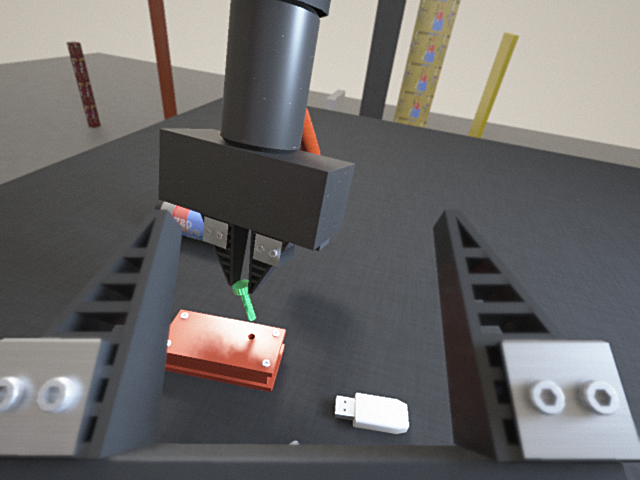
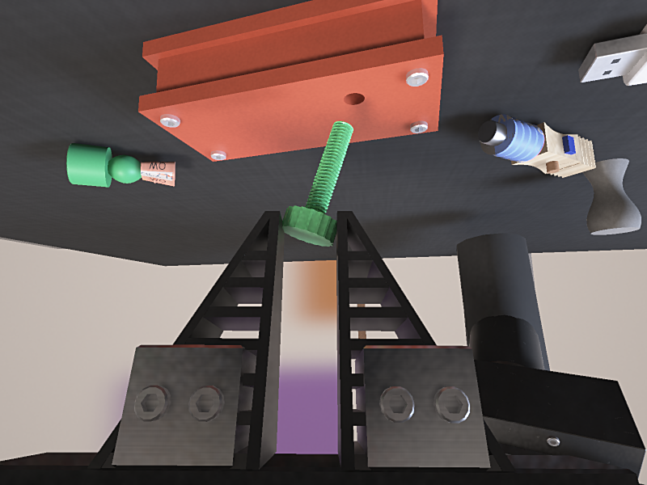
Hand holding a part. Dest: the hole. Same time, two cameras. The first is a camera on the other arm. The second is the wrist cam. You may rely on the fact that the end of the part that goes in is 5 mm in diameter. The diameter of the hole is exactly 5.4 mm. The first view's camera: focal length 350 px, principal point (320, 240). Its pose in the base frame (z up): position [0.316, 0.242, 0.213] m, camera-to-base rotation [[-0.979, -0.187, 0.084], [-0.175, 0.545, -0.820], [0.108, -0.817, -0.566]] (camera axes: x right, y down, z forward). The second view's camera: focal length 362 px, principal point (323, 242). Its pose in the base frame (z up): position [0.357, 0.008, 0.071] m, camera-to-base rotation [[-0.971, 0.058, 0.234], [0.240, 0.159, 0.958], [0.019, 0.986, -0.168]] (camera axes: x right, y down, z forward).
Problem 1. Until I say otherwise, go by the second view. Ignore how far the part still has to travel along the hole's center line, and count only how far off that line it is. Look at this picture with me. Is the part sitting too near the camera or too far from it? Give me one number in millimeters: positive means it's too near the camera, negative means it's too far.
+6 mm
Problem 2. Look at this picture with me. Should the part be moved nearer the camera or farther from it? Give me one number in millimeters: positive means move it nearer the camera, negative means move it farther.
-6 mm
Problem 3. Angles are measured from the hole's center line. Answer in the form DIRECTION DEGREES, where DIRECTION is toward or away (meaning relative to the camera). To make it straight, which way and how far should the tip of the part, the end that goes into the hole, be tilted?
toward 4
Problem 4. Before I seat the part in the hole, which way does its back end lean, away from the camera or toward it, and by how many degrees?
Toward the camera, by 4 degrees.
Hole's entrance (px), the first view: (251, 336)
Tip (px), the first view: (252, 318)
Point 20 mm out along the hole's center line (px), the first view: (251, 315)
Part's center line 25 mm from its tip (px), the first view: (242, 287)
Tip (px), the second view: (343, 126)
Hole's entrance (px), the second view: (354, 99)
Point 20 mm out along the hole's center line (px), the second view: (356, 175)
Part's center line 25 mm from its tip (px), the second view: (309, 226)
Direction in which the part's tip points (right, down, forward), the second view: [0.30, -0.93, 0.20]
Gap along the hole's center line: 10 mm
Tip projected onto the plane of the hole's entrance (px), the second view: (342, 86)
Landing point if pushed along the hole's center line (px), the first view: (252, 328)
